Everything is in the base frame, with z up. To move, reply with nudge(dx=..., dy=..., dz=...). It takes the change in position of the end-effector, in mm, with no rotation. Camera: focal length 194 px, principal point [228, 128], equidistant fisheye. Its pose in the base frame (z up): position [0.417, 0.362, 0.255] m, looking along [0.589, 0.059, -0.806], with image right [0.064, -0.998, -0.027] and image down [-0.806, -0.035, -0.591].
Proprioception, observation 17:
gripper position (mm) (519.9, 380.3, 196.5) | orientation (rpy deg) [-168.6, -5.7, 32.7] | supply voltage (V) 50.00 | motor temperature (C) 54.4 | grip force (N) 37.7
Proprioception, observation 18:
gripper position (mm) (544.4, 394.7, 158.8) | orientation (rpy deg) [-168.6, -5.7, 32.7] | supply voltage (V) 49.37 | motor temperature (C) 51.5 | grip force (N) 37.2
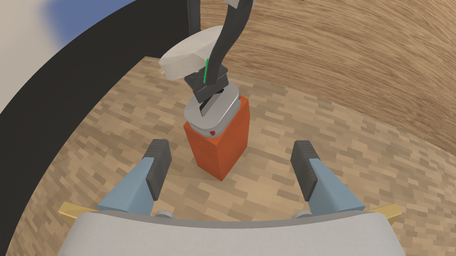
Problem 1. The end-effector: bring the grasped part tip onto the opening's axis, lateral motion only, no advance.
nudge(dx=-5.6, dy=2.8, dz=-1.4)
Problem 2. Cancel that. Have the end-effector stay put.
nudge(dx=0.0, dy=0.0, dz=0.0)
